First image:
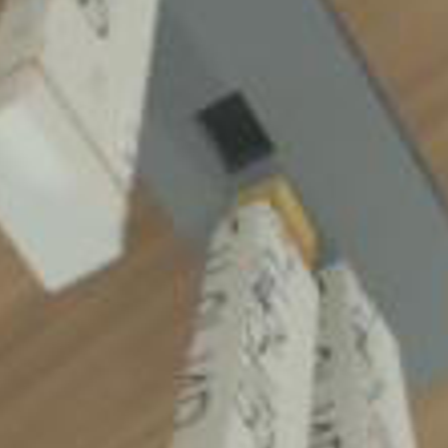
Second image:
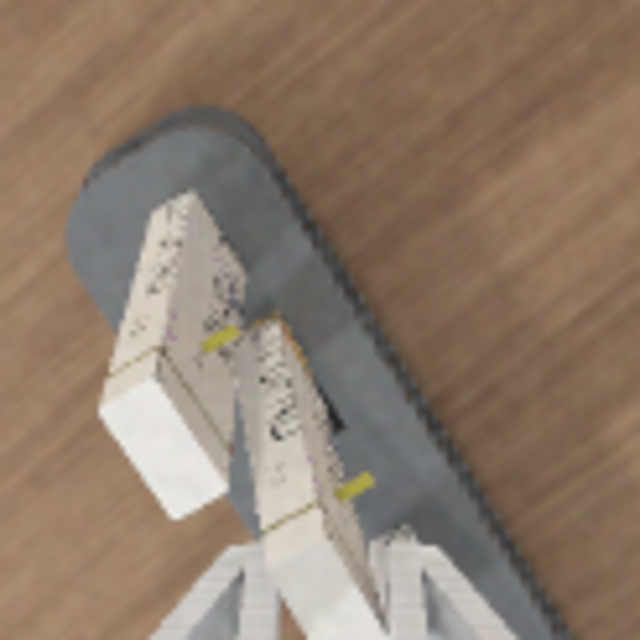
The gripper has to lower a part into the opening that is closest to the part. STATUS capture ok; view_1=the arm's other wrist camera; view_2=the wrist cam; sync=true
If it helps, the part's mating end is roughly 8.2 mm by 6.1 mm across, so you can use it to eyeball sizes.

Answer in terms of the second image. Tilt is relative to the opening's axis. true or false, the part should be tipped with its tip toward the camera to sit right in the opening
true

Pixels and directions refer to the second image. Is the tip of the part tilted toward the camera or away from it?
away

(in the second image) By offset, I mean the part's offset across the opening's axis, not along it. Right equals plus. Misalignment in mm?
-4.8 mm

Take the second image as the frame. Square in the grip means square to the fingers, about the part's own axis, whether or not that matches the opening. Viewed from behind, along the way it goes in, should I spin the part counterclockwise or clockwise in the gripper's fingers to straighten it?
clockwise

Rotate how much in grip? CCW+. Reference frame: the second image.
-29°

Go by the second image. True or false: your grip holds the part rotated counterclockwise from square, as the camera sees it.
True

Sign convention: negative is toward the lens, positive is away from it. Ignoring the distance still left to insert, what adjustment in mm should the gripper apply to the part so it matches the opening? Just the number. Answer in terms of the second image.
9.1

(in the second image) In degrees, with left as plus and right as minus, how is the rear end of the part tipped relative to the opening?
-4°

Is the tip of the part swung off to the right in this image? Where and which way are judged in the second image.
No.

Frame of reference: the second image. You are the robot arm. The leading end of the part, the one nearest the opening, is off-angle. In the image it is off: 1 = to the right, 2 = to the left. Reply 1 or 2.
2
